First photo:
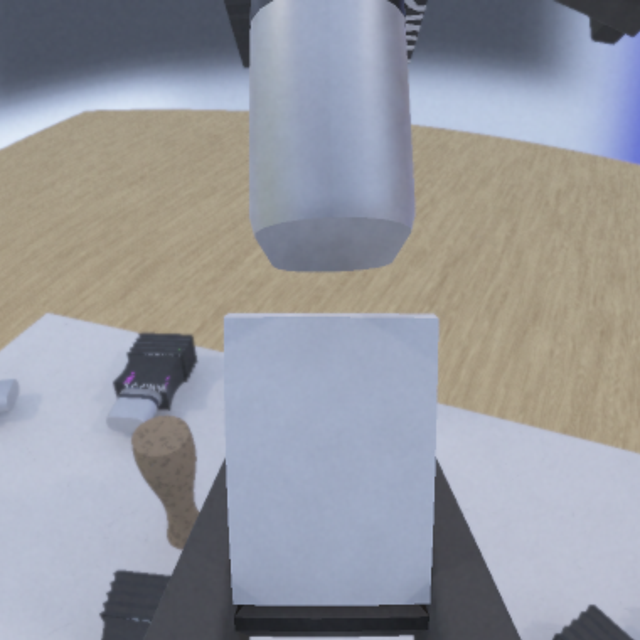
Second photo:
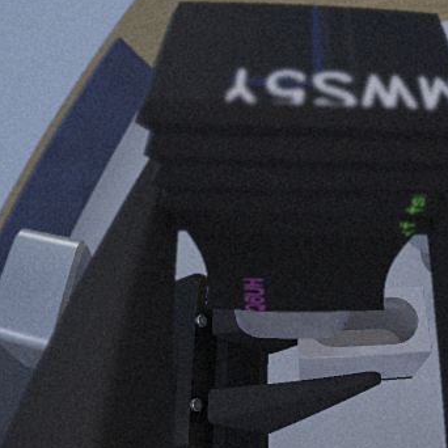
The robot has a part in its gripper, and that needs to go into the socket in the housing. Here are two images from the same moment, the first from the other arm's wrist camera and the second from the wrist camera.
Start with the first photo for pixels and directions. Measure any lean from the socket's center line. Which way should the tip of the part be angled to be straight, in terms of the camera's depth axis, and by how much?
Away from the camera, 3°

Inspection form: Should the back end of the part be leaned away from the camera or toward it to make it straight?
The back end should be leaned 3° toward the camera.

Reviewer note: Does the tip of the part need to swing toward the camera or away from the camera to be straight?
The tip needs to swing 3° away from the camera.

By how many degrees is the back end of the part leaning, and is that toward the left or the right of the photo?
2°, toward the left.

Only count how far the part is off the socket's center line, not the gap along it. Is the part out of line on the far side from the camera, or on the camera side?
On the camera side, 20.9 mm.

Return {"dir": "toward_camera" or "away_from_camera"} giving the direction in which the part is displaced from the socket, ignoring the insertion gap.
{"dir": "toward_camera"}
